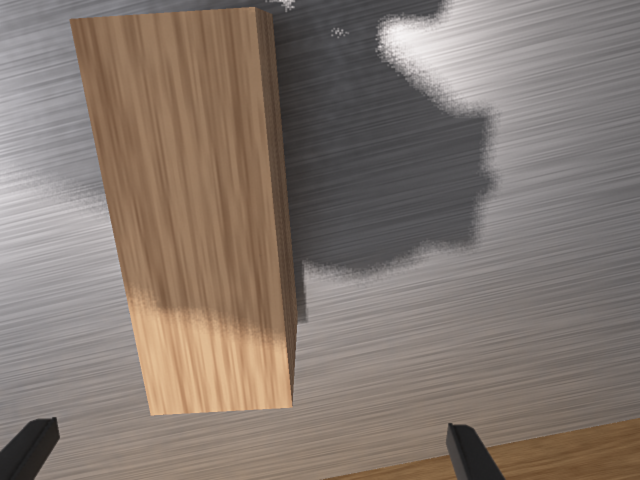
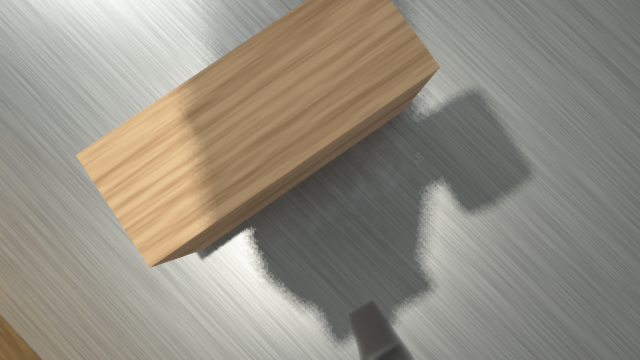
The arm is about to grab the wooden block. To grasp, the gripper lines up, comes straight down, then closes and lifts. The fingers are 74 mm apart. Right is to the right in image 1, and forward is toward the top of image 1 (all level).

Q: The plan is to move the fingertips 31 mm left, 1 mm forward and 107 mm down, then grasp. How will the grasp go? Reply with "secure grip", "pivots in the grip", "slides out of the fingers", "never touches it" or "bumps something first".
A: secure grip
